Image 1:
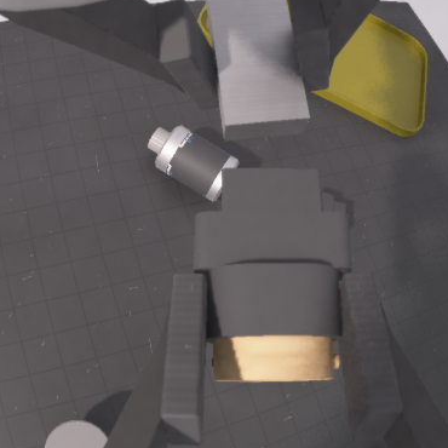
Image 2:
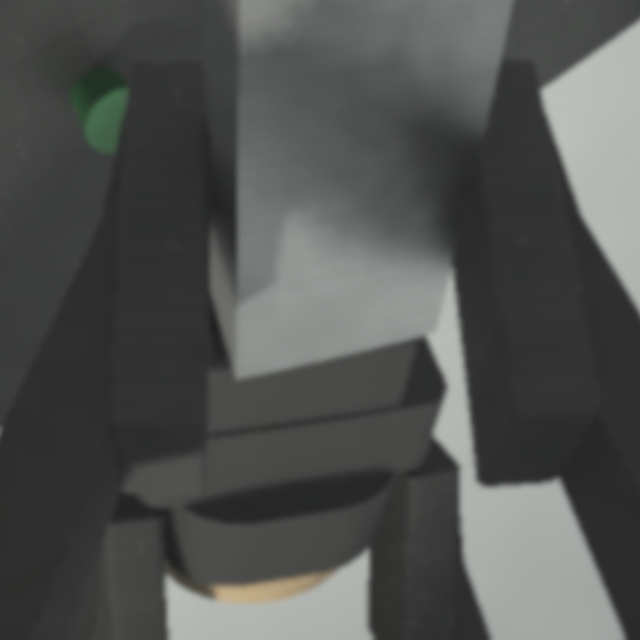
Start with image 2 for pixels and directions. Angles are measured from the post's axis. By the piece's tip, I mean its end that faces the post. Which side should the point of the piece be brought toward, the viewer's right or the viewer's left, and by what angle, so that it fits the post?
The viewer's left, 3°

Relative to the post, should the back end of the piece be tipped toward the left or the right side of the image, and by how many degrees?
Toward the right side, 3 degrees

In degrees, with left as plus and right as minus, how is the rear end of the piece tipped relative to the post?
+3°

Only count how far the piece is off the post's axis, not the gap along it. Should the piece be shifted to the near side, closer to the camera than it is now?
Yes

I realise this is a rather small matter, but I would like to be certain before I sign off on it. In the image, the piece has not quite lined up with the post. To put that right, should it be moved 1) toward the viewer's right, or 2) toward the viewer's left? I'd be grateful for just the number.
1

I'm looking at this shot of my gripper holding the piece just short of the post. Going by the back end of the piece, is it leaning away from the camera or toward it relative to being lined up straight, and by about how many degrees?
Toward the camera, 11°

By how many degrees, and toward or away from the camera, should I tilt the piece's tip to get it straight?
11 degrees, toward the camera.

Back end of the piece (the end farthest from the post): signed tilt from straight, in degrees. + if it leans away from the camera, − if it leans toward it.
-11°
